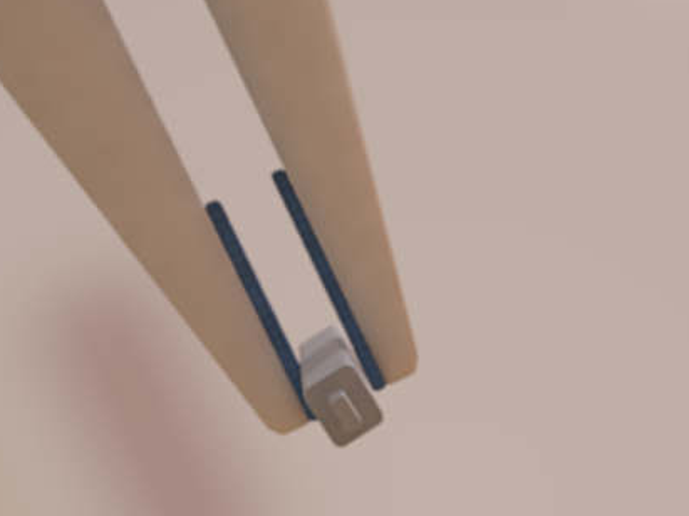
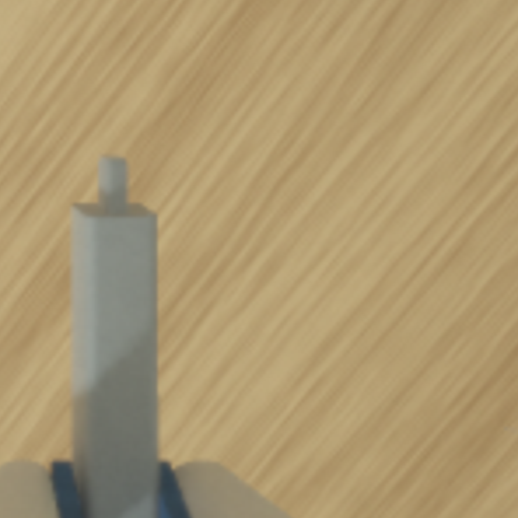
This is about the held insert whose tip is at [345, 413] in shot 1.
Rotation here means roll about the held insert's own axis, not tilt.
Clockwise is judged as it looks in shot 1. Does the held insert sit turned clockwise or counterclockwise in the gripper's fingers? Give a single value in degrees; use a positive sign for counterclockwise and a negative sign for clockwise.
+6.9
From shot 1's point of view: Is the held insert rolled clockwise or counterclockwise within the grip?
Counterclockwise
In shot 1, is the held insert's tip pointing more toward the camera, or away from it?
Toward
